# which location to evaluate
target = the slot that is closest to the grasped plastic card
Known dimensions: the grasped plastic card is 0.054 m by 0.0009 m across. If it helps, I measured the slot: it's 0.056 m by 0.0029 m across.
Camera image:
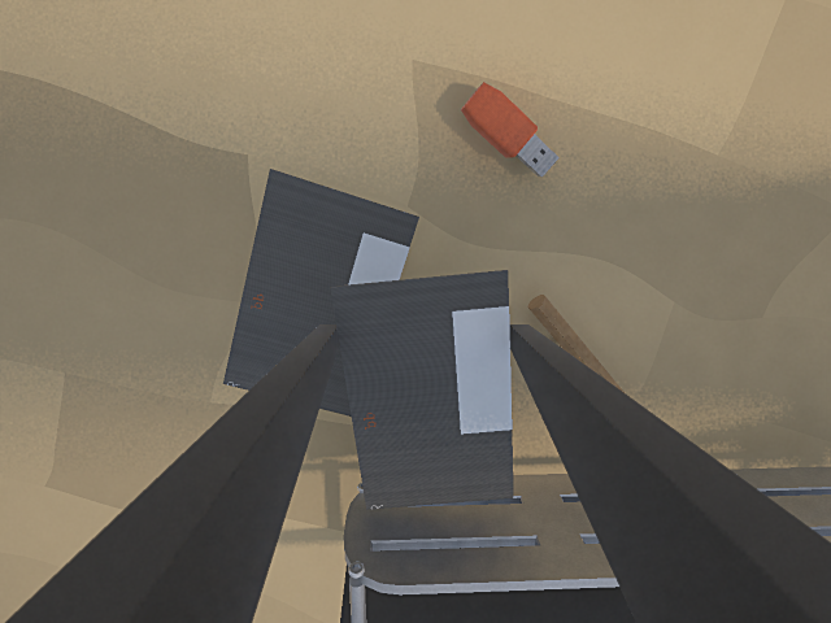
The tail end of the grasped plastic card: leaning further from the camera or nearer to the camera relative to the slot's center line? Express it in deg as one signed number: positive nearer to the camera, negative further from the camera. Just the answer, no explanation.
2
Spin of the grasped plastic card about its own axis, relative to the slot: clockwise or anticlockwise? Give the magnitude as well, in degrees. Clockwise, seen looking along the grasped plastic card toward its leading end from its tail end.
2 degrees clockwise
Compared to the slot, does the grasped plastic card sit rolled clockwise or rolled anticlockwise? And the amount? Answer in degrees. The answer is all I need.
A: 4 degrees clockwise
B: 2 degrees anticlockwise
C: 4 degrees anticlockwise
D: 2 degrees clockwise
D
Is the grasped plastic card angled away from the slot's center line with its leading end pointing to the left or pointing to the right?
Right
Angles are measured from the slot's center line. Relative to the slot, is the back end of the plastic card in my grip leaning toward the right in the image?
No
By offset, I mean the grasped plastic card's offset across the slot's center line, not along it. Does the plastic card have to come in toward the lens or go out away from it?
out
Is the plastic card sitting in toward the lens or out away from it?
in
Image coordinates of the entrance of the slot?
(448, 501)
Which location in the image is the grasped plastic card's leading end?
(439, 503)
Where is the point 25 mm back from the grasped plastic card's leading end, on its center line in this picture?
(434, 446)
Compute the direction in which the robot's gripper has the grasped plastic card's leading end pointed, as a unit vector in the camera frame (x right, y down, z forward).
[0.10, 0.94, 0.32]
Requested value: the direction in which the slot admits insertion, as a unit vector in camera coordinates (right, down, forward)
[0.00, 0.95, 0.31]
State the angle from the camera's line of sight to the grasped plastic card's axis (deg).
46
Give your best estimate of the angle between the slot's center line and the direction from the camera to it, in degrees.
48
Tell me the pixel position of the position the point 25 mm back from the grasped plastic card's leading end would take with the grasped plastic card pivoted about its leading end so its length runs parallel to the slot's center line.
(441, 445)
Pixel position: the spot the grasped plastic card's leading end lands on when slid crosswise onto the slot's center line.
(448, 493)
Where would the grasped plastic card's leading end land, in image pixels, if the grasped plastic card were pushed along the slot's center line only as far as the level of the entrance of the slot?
(439, 511)
